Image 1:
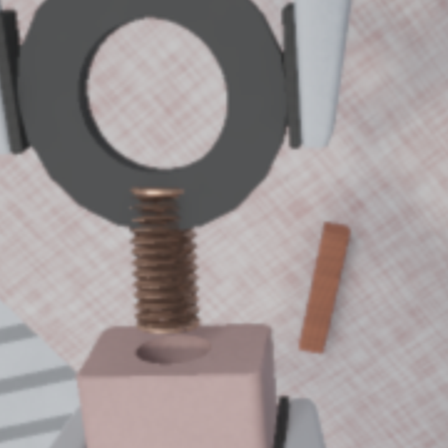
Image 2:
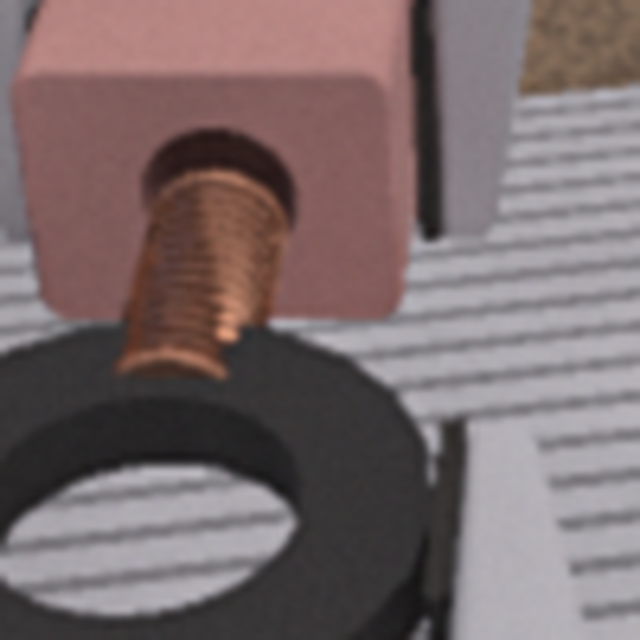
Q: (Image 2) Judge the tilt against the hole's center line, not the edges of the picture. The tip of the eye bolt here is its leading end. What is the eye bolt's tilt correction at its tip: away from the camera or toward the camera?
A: The tip needs 7° away from the camera.
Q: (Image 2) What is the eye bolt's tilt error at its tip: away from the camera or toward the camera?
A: The tip is off by 7° toward the camera.
